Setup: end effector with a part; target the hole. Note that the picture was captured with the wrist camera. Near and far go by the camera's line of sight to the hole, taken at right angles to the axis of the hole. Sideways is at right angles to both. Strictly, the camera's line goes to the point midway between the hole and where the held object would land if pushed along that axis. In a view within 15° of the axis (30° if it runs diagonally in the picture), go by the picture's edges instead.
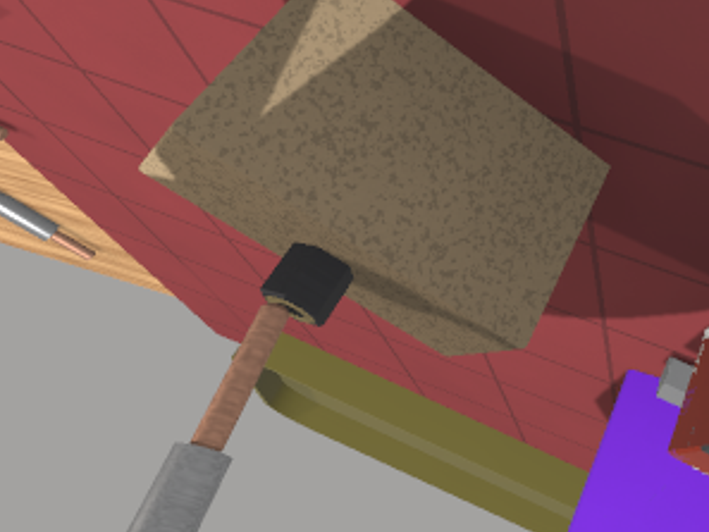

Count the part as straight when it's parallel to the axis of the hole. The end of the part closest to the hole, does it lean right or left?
It leans left.
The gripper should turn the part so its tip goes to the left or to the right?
So the tip goes to the right.
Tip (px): (277, 306)
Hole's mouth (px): (290, 309)
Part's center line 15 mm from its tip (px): (217, 425)
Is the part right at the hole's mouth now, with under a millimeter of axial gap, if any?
Yes
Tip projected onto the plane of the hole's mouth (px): (279, 304)
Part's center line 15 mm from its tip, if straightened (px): (198, 419)
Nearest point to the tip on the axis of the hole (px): (288, 312)
